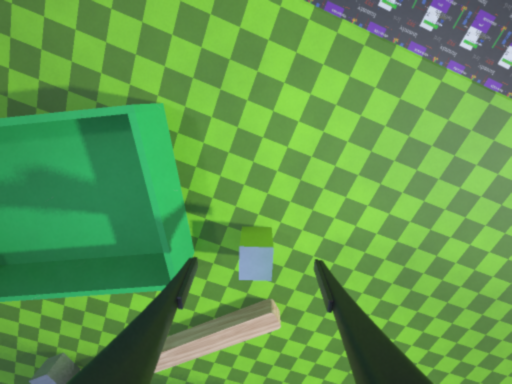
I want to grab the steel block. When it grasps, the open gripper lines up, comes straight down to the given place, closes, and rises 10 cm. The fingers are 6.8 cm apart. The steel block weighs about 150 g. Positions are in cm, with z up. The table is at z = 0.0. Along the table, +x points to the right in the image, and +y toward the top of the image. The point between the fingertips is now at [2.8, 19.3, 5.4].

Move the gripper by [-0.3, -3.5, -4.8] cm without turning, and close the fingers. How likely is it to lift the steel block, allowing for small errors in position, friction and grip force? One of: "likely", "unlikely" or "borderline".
borderline
